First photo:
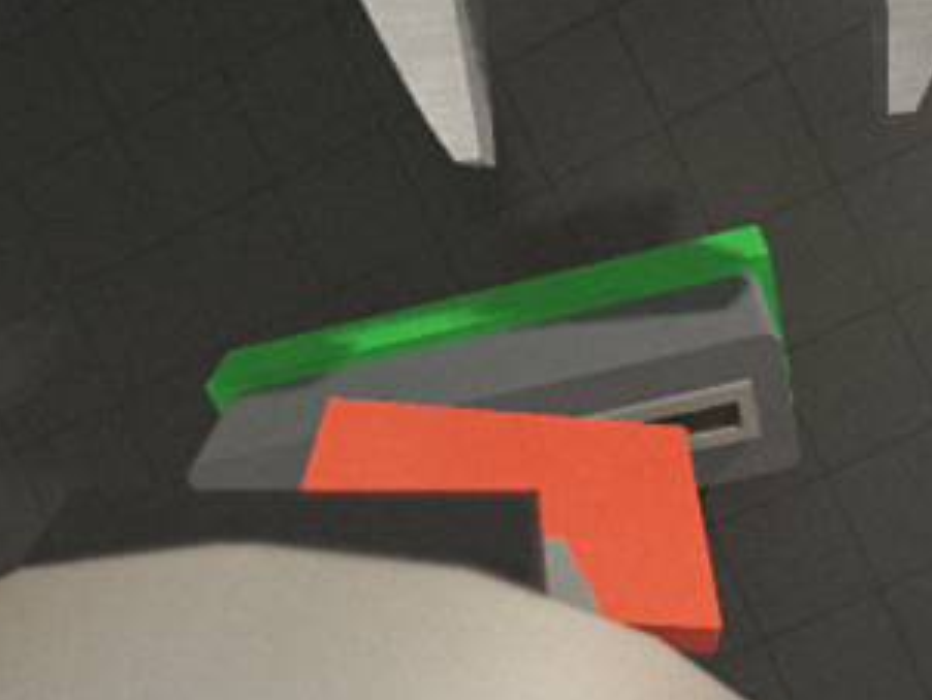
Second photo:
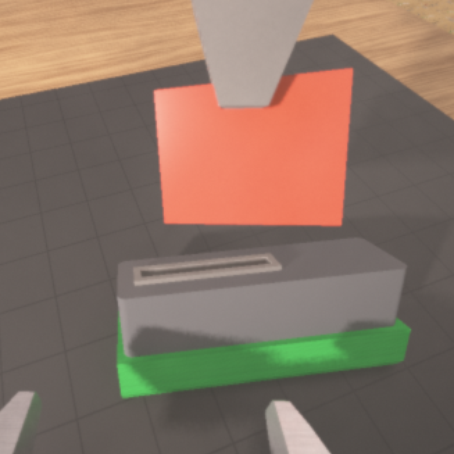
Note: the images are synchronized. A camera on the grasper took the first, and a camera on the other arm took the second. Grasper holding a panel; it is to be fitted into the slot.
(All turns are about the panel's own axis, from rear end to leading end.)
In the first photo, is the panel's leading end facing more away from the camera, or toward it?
away
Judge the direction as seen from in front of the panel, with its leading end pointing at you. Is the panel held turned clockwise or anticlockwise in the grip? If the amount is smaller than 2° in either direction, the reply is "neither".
anticlockwise
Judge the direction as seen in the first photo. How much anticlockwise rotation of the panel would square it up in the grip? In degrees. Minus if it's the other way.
+9
